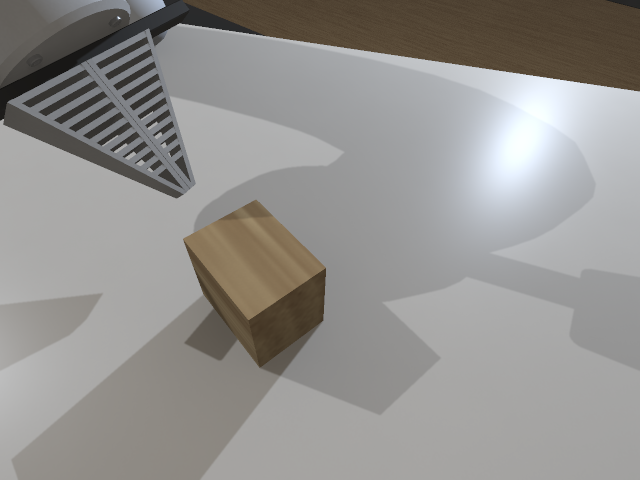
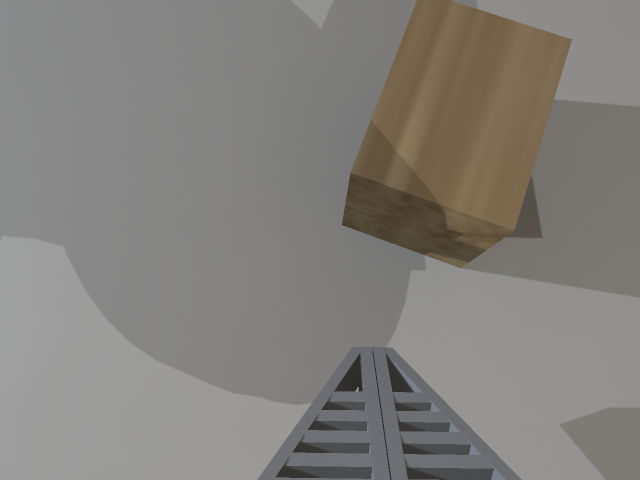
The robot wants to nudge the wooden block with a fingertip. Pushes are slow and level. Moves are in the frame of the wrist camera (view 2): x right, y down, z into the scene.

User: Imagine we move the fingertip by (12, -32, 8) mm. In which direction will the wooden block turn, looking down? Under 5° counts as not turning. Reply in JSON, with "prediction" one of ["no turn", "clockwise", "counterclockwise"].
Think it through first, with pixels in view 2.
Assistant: The push goes from (370, 363) to (425, 197).
In view 2, it goes mostly up.
The center of mass is at (442, 143). Projected to the push's height, it's at (452, 125).
The push's line passes through the center of mass.
Pushing up, through the center of mass, slides it with almost no turn.
Answer: {"prediction": "no turn"}

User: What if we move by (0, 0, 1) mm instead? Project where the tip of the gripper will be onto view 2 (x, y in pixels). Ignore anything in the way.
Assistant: (370, 362)
